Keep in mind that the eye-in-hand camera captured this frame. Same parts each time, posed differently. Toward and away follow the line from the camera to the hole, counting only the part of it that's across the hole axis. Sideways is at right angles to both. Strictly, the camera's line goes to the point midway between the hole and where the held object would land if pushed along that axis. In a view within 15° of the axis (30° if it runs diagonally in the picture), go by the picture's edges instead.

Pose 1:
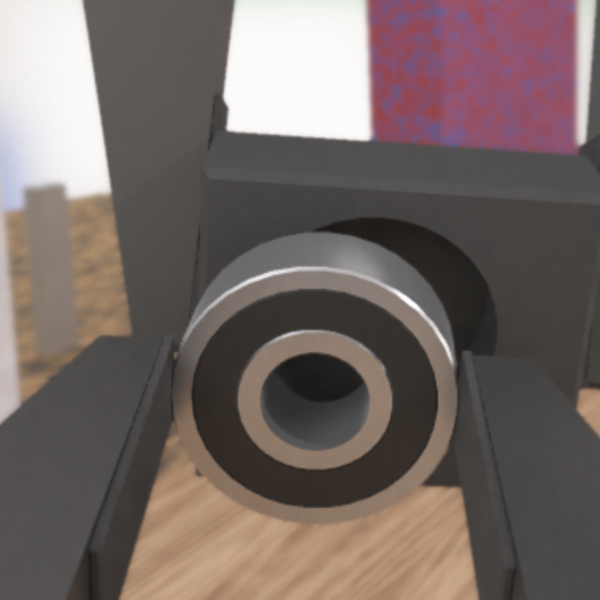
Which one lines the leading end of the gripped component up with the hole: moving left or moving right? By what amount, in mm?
right, 6.1 mm

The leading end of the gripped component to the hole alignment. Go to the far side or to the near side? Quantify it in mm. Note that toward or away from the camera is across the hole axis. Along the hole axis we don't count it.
far side, 0.8 mm

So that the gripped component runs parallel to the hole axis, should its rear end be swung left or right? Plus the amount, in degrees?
right, 2°

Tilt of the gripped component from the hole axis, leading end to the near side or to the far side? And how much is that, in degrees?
far side, 3°
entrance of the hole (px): [371, 334]
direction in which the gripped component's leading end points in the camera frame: [-0.02, -0.30, 0.95]

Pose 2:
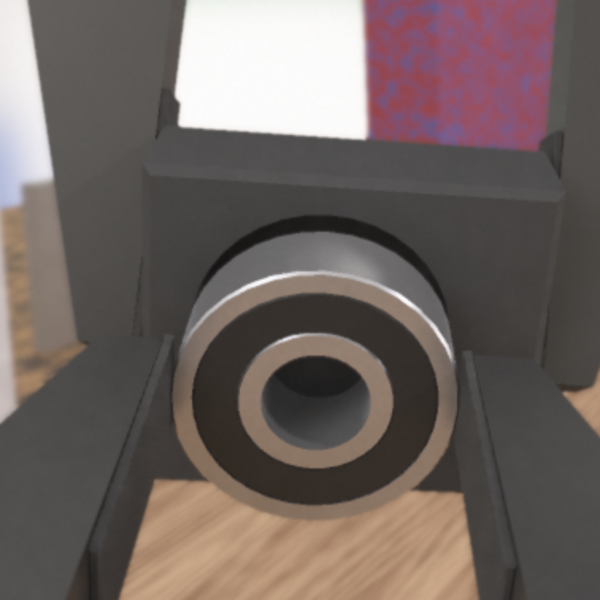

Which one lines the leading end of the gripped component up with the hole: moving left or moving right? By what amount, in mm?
0.0 mm

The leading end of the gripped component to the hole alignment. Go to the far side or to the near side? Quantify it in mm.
0.0 mm

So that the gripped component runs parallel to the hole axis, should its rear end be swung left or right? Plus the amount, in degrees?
0°

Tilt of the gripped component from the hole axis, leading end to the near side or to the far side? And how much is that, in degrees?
0°
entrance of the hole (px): [320, 334]
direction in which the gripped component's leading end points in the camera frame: [-0.05, -0.35, 0.94]

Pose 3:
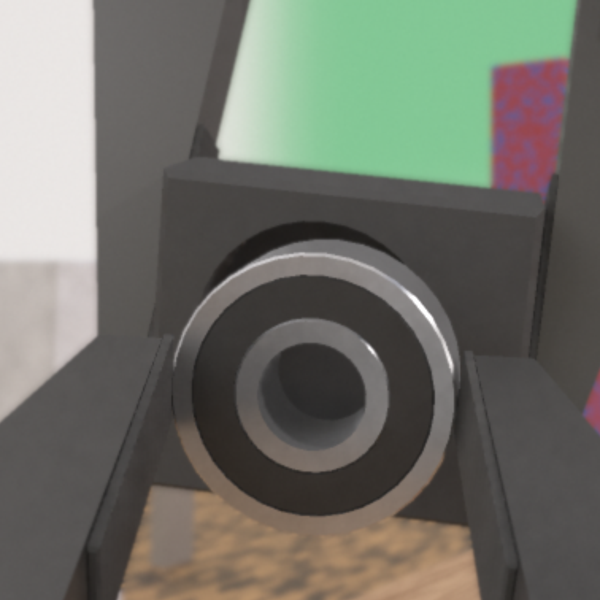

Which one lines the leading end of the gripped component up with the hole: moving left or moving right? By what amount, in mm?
left, 3.4 mm

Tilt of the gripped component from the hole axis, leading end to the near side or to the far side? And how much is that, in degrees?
far side, 2°
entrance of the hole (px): [313, 340]
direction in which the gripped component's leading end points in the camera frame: [0.09, -0.08, 0.99]

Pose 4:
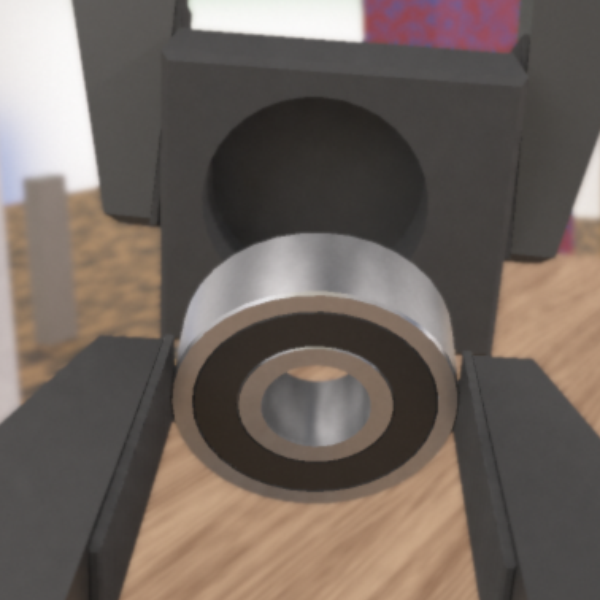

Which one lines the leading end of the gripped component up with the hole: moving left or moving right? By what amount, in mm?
left, 1.9 mm

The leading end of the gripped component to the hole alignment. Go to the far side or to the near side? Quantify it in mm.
near side, 6.4 mm

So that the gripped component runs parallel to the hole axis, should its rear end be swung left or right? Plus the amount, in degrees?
left, 1°

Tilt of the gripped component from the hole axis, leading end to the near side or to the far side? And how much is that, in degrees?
near side, 12°
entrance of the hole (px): [315, 205]
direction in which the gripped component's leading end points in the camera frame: [-0.05, -0.53, 0.85]

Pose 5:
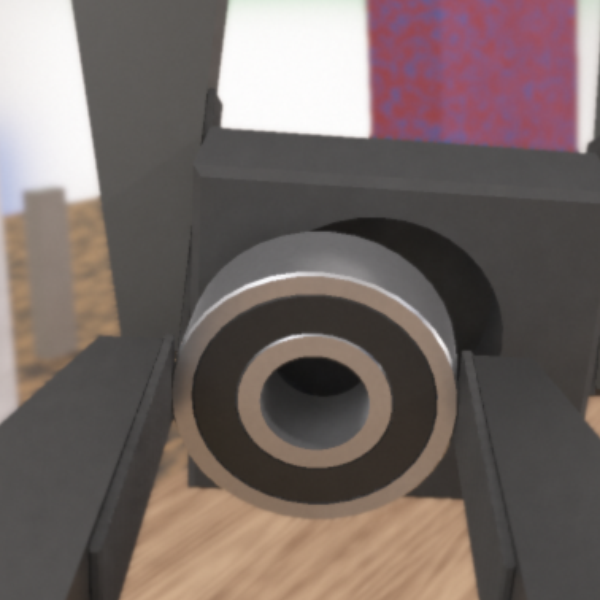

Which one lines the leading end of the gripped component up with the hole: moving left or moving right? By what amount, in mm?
right, 5.8 mm

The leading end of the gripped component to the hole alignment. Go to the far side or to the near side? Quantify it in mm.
near side, 0.8 mm

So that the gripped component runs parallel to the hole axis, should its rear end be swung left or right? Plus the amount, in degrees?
right, 3°

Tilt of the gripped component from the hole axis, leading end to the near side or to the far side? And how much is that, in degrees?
near side, 1°
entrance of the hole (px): [371, 339]
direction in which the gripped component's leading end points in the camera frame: [0.00, -0.36, 0.93]

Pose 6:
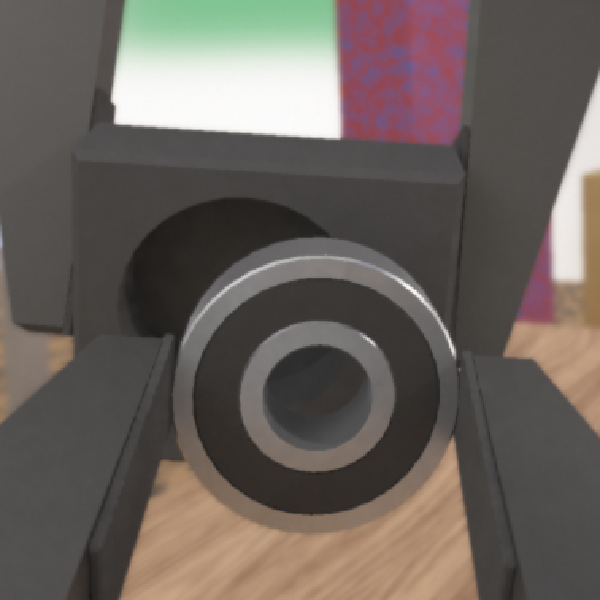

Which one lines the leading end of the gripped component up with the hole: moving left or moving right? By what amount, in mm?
left, 10.0 mm

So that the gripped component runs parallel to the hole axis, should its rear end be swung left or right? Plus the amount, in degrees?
left, 1°

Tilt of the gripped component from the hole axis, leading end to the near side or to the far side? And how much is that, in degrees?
far side, 9°
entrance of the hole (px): [240, 312]
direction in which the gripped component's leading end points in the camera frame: [-0.12, -0.13, 0.98]
